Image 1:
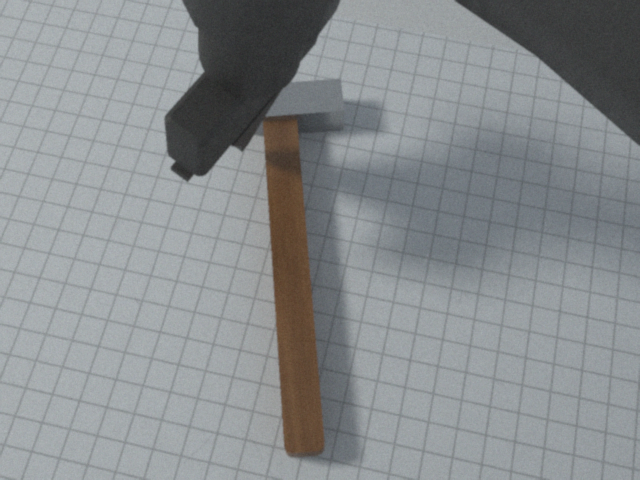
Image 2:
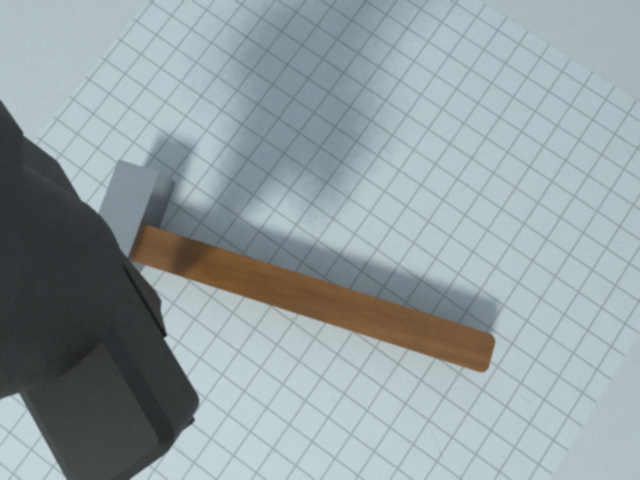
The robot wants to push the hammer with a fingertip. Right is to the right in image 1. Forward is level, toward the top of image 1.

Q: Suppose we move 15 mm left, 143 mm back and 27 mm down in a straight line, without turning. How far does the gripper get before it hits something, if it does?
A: All the way
